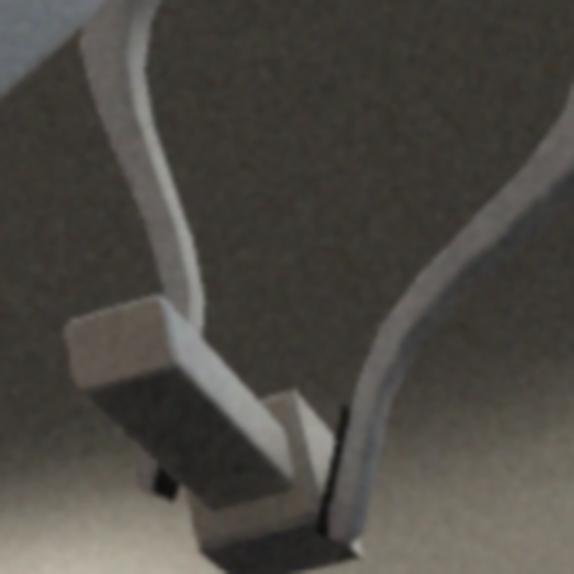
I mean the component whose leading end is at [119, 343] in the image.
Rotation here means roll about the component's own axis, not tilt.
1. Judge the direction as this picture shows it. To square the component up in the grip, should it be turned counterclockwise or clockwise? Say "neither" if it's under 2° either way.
Clockwise

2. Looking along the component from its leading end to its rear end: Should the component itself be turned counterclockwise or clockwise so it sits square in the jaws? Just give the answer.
Clockwise
